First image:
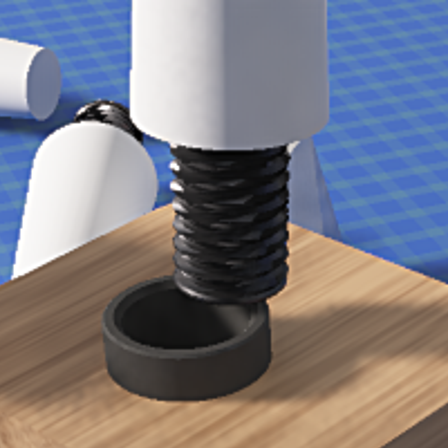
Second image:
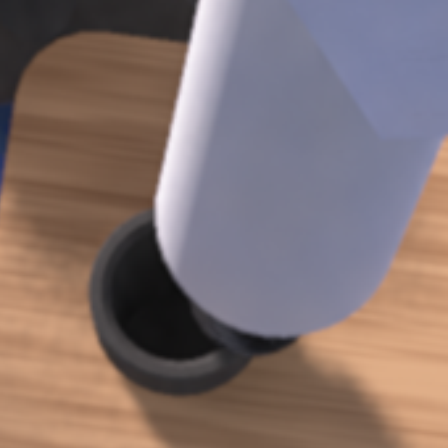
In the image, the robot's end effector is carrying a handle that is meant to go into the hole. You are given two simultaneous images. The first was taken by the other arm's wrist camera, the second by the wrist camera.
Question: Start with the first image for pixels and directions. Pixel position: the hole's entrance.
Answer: (185, 312)
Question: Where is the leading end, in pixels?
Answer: (231, 282)
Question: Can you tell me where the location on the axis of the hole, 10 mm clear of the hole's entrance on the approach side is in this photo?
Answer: (180, 244)
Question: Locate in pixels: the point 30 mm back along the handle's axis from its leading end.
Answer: (230, 62)
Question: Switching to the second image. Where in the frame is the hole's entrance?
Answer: (179, 290)
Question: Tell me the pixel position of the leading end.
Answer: (253, 296)
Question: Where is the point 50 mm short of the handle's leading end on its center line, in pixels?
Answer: (321, 83)
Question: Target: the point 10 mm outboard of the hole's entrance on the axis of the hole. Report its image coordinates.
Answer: (178, 258)
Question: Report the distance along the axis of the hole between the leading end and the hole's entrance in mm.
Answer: 0.6 mm
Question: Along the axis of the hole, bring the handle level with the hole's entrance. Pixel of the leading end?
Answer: (253, 298)
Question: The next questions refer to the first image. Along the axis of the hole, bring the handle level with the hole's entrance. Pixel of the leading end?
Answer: (231, 286)
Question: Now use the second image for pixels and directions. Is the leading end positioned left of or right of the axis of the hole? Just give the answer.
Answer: Right
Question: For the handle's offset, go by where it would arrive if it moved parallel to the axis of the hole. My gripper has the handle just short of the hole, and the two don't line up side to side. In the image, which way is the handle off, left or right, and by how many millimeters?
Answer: Right, 9.1 mm
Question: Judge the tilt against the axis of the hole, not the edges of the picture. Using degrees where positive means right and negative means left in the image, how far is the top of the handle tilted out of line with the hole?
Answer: 4°
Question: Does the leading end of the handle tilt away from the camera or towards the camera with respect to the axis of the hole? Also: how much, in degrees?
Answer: Away, 1 degree
